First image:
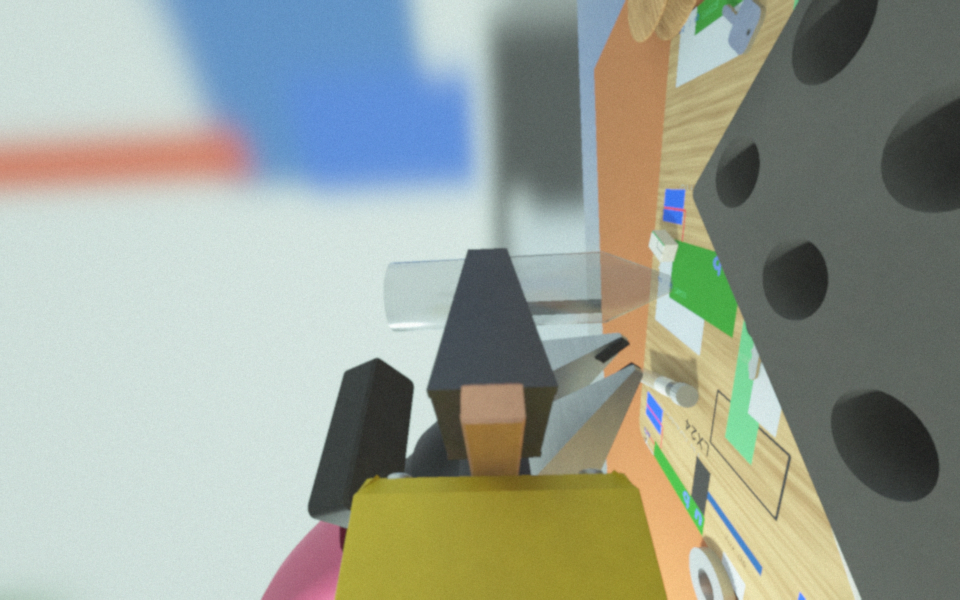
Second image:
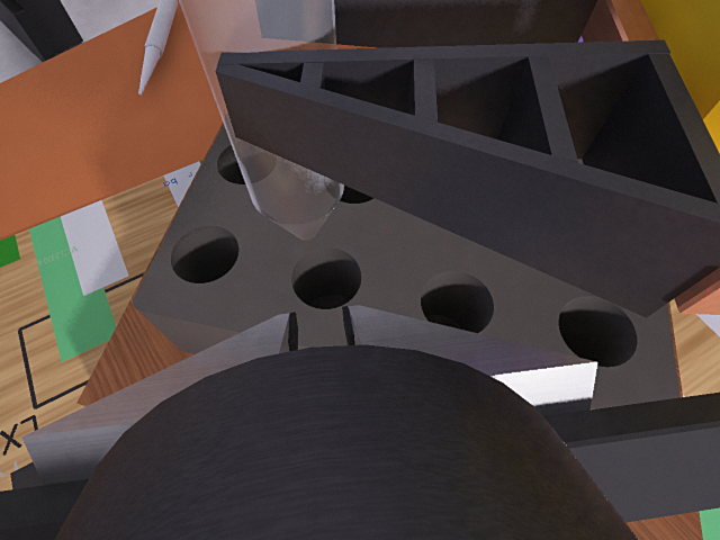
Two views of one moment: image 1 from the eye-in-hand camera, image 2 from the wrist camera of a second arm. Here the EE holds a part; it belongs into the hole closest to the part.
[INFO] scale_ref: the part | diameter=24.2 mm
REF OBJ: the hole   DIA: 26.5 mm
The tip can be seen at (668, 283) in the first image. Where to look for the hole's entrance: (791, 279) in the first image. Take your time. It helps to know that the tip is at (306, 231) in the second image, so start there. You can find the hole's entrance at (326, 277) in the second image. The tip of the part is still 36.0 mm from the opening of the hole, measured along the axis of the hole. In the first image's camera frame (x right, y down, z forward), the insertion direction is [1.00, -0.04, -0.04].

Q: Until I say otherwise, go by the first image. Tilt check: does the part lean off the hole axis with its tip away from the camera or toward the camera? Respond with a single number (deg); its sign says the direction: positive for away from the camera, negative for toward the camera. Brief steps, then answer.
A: If it were straight, the part would be seen about 66° from end-on
It's seen about 67° from end-on
Its rear end leans 67 - 66 = 1° away from the camera, so its tip points toward the camera
Answer: -1

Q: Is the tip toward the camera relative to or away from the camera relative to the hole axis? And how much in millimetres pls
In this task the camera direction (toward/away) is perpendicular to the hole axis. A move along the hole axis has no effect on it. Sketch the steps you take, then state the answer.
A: The first image: tip at (668, 283), hole at (791, 279)
The second image: tip at (306, 231), hole at (326, 277)
Let g be the gap along the axis, d the offset away from the first image's camera, and s the offset downward in the first image
s ≈ 0.0 mm
In the first image it looks 31.8 mm out along the axis: 0.8 g + 0.61 d = 31.8
In the second image it looks 14.3 mm out along the axis: 0.48 g - 0.53 d - 0.7 s = 14.3
Solving: g = 35.7 mm, d = 5.3 mm
Answer: 5.3 mm away
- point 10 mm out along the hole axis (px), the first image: (759, 280)
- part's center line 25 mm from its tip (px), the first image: (593, 287)
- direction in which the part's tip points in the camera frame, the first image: [1.00, -0.05, -0.06]
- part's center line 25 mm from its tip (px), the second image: (295, 176)
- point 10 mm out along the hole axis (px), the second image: (324, 264)
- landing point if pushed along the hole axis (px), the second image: (316, 286)
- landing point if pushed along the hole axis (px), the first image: (779, 279)

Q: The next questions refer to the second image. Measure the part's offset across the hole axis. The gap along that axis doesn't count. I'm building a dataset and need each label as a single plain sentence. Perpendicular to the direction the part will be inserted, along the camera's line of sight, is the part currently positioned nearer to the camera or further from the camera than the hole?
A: It is positioned nearer to the camera.

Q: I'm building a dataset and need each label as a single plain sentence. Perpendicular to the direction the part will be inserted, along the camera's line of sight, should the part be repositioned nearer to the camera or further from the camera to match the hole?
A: It should be repositioned further from the camera.
